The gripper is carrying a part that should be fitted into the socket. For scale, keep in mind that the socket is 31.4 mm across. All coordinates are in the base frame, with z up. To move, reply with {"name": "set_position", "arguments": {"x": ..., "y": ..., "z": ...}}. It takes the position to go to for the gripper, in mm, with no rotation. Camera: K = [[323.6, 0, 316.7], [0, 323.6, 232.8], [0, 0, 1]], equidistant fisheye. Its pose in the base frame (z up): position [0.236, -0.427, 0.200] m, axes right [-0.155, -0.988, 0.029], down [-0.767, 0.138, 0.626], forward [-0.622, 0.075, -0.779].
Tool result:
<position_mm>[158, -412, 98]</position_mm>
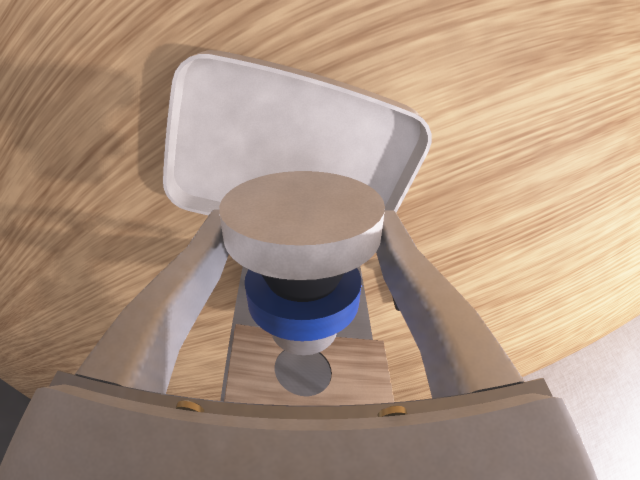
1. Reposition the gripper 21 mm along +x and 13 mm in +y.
{"name": "set_position", "arguments": {"x": 179, "y": -399, "z": 98}}
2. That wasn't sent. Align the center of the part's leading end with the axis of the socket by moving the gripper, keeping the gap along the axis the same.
{"name": "set_position", "arguments": {"x": 156, "y": -418, "z": 104}}
